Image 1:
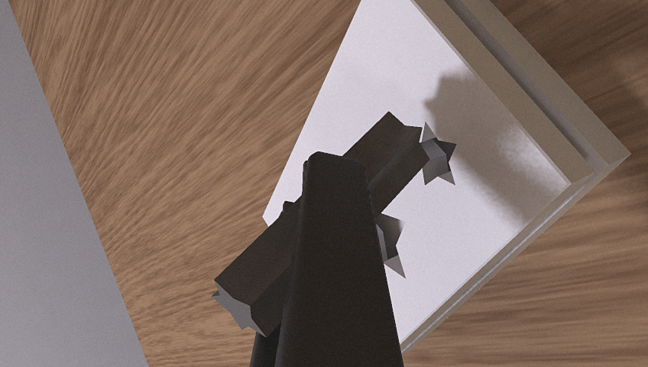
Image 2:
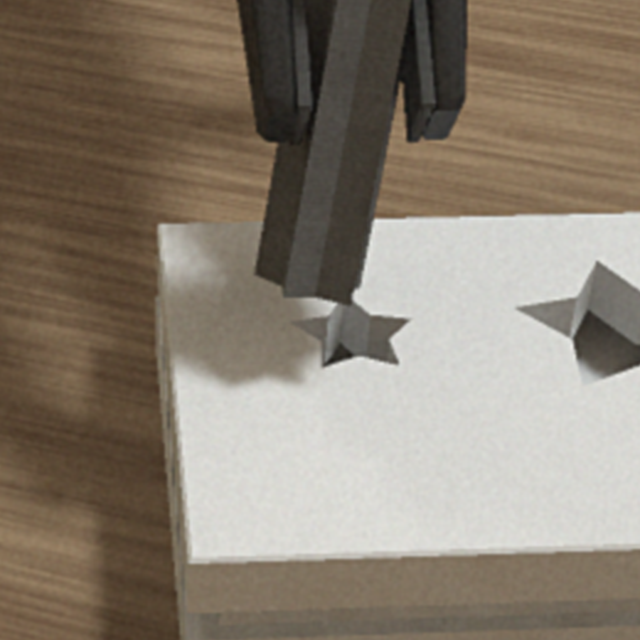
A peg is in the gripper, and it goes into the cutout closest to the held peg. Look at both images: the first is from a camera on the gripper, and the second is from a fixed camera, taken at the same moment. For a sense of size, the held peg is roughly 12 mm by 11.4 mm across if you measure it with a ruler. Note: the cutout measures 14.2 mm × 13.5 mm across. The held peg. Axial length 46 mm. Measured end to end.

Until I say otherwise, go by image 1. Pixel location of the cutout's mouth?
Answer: [433, 156]
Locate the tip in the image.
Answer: [404, 138]
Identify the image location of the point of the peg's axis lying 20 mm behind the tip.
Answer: [339, 204]
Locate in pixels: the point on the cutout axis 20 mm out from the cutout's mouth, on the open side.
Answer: [357, 185]
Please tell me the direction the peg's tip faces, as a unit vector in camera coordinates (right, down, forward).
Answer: [0.62, -0.60, 0.50]
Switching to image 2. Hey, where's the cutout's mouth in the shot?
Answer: [353, 333]
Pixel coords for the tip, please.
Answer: [309, 287]
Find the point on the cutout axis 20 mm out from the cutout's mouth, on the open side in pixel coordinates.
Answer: [367, 186]
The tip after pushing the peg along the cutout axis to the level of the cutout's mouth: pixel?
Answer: [305, 351]
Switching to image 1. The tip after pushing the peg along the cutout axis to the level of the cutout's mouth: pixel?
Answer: [437, 127]
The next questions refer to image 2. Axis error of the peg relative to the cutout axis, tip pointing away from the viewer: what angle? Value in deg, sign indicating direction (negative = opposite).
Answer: -20
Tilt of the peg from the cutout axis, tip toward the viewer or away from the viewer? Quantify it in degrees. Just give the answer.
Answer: 20 degrees toward
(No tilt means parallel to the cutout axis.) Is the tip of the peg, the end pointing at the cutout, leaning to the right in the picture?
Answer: No
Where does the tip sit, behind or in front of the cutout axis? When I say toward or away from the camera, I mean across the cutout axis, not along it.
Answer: In front
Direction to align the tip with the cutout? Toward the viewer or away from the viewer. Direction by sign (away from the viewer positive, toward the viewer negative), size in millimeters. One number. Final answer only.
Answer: 4.1
